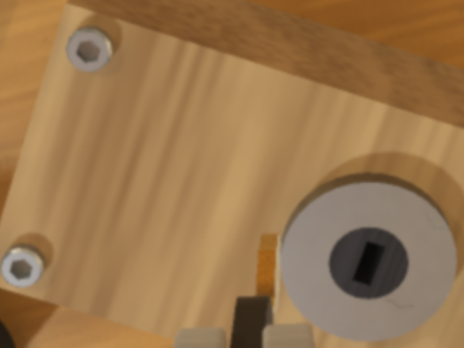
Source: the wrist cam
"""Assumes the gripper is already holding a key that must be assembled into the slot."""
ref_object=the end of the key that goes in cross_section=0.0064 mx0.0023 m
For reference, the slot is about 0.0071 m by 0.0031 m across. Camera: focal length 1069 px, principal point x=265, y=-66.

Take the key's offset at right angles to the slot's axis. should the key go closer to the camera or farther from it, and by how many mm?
farther from the camera, 14 mm
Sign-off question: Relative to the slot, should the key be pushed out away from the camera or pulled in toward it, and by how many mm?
Out away from the camera, 14 mm
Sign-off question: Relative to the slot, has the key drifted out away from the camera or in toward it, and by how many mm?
In toward the camera, 14 mm
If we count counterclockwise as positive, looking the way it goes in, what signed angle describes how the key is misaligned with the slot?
21.5°
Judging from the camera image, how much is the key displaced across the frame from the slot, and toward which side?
14 mm toward the left
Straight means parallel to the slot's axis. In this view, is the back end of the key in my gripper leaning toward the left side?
Yes
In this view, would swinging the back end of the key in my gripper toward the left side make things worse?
Yes
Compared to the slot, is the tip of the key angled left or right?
Right.
